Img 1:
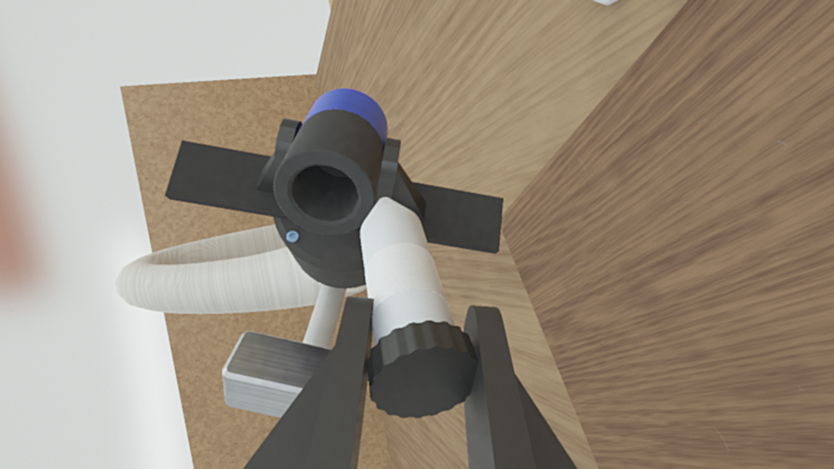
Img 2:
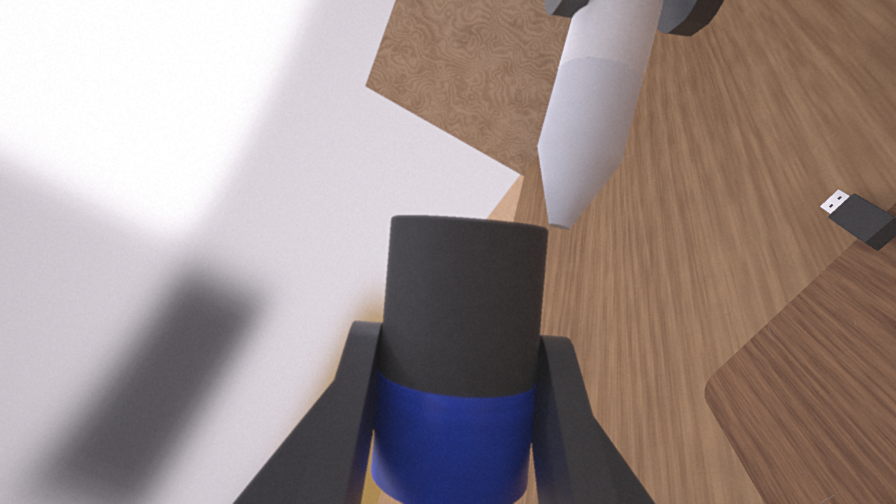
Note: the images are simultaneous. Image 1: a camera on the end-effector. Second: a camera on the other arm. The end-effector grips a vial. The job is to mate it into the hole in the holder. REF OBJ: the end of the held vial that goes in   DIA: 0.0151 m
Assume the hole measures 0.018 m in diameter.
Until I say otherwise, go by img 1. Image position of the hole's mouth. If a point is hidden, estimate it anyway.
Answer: [324, 196]
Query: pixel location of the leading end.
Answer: [384, 203]
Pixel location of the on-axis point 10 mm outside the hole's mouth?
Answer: [316, 217]
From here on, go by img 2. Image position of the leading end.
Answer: [559, 226]
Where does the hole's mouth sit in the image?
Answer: [469, 222]
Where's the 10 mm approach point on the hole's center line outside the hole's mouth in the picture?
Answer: [473, 165]
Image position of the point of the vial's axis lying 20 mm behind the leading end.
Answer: [587, 121]
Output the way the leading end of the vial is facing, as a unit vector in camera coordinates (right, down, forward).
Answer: [-0.27, 0.96, -0.07]
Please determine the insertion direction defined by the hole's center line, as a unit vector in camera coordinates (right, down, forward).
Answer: [-0.08, 1.00, 0.01]
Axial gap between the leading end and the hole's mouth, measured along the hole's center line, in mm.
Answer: 1 mm
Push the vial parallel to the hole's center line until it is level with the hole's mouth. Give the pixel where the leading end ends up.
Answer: [559, 230]
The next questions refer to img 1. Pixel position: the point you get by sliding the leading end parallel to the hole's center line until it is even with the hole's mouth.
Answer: [385, 201]
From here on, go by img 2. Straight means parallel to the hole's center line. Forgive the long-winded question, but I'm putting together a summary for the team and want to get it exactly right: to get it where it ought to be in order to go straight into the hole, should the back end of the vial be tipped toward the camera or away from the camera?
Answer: Toward
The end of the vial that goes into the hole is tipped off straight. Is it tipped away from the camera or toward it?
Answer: toward
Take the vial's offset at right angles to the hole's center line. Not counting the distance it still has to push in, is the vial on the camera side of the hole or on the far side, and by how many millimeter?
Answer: On the far side, 4 mm.
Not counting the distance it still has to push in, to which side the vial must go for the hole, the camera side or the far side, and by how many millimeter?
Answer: To the camera side, 4 mm.
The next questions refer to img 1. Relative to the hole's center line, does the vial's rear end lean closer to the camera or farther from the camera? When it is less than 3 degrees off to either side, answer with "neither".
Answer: Closer
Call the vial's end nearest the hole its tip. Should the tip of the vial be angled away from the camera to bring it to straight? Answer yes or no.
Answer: no
